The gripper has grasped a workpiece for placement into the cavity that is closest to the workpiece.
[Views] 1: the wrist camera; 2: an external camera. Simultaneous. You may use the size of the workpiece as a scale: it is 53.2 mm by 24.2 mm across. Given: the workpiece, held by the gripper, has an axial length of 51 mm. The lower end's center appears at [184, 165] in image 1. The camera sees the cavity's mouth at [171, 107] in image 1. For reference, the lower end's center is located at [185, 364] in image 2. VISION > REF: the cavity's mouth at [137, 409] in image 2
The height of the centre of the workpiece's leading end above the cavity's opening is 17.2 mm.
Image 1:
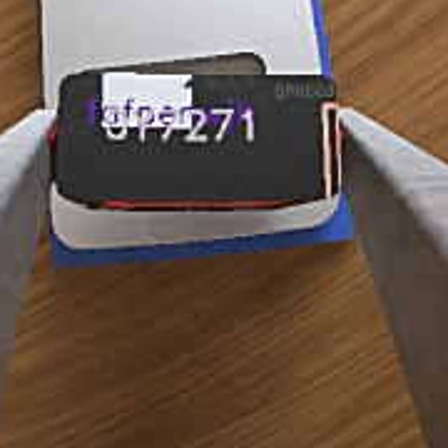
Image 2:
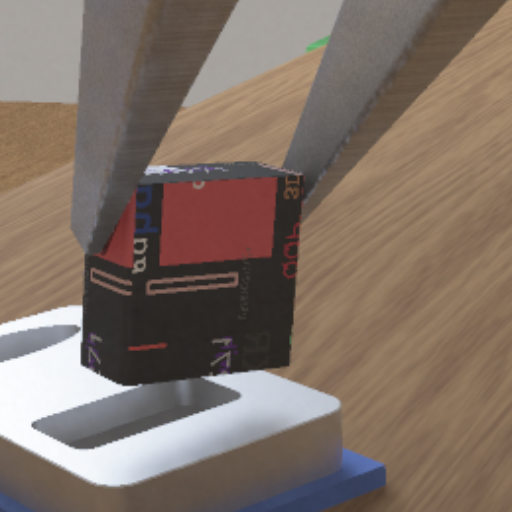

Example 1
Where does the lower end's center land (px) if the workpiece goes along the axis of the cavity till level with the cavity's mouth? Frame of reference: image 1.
[189, 170]

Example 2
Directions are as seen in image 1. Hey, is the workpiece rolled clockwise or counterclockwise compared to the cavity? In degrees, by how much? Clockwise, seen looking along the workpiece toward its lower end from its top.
Clockwise, 5°

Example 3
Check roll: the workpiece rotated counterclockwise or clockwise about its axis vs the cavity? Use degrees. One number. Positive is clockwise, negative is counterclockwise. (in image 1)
+5

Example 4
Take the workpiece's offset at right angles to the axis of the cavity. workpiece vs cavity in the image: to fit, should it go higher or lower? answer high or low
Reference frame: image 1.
high

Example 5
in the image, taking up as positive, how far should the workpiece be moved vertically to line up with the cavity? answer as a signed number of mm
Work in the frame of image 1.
+18.2 mm

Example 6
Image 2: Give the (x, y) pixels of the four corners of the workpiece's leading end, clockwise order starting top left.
[75, 363], [241, 343], [294, 366], [123, 387]

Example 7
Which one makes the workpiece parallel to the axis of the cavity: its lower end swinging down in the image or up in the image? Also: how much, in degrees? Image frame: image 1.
Up, 1°

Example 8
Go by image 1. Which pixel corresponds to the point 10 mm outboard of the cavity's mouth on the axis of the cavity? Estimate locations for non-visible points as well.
[167, 101]

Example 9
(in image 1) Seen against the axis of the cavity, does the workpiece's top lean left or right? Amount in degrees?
Right, 8°

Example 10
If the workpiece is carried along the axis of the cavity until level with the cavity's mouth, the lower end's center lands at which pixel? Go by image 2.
[188, 424]

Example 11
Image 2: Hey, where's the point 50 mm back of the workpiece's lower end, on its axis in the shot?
[196, 177]

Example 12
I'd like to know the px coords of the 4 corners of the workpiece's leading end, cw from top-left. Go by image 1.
[82, 117], [284, 118], [287, 209], [80, 209]

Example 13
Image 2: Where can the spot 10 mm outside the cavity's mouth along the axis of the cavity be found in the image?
[134, 375]
